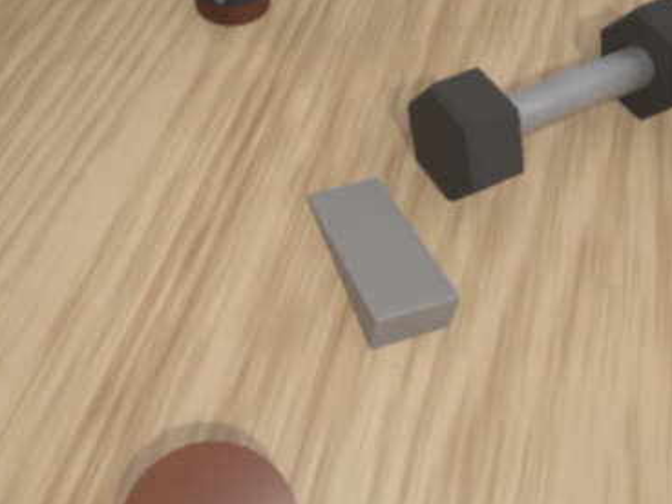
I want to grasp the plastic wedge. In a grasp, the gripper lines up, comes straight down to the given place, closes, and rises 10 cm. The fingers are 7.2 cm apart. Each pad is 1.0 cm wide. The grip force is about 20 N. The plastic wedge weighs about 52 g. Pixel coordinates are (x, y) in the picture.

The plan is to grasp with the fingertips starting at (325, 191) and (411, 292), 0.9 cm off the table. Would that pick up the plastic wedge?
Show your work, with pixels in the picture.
Way in: a finger hits the plastic wedge at (416, 288).
Answer: No.
